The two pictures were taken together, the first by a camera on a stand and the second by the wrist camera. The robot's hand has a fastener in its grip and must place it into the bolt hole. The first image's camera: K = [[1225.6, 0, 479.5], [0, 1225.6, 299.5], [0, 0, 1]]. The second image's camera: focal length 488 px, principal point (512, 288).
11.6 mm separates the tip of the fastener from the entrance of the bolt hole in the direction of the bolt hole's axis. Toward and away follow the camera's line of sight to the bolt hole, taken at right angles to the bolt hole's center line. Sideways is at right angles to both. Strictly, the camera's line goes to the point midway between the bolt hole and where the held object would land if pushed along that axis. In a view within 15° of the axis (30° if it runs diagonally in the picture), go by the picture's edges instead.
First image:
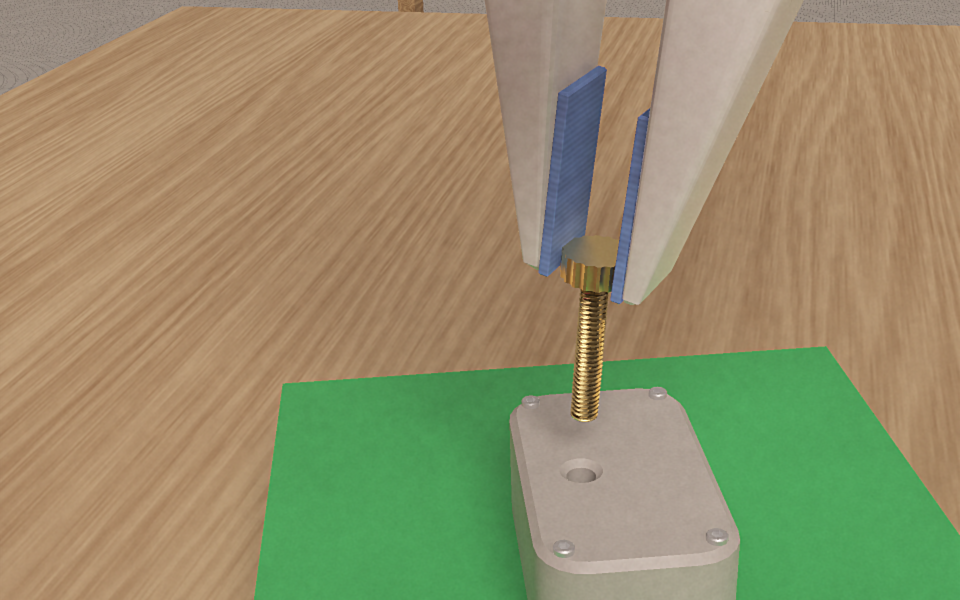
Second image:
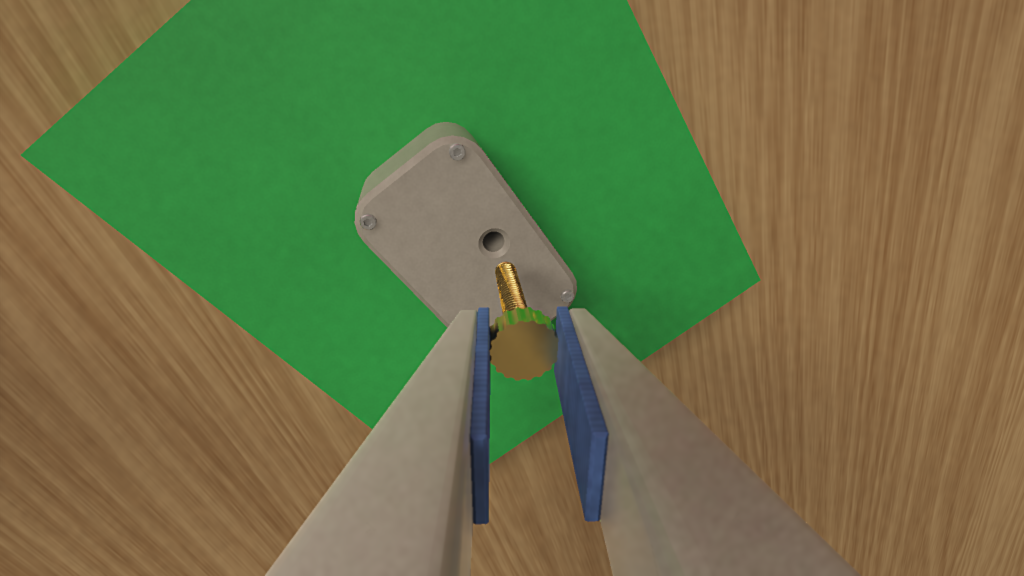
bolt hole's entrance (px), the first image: (581, 470)
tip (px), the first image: (583, 414)
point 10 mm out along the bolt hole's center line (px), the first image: (581, 430)
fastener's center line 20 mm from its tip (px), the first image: (590, 333)
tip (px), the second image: (505, 271)
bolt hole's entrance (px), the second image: (494, 243)
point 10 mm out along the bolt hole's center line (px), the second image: (500, 257)
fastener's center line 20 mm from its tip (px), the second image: (514, 306)
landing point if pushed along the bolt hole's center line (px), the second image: (498, 254)
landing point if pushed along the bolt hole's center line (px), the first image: (583, 460)

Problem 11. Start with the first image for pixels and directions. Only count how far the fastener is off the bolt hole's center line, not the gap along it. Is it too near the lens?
No

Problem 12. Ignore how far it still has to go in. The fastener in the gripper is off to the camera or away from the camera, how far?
Away from the camera, 4 mm.

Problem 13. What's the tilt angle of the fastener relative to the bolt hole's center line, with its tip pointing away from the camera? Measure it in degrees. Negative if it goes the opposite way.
2

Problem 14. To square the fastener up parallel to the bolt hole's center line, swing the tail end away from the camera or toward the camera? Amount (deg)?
2° away

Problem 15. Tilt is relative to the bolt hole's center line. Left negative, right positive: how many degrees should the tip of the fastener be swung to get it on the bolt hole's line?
4°

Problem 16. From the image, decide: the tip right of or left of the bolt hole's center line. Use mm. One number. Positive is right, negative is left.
1
